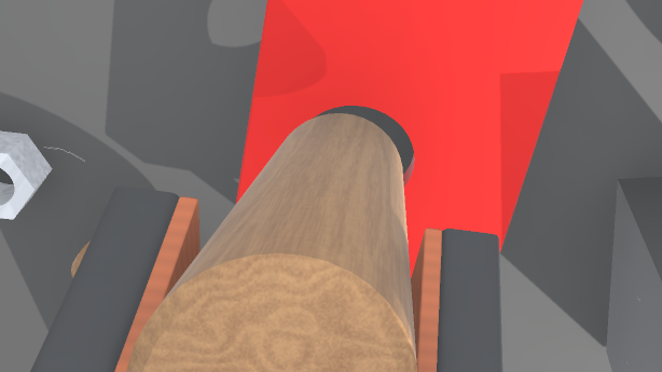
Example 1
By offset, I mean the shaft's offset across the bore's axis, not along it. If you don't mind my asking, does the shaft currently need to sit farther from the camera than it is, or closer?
farther

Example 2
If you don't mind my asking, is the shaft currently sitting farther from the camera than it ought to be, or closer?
closer

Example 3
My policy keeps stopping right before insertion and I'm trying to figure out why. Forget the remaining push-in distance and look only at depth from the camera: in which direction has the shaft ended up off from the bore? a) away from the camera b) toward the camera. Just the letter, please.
b

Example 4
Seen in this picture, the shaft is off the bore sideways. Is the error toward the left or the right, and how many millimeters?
Toward the left, 2 mm

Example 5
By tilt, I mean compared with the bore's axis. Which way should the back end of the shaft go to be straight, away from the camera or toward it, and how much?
Away from the camera, 19 degrees.
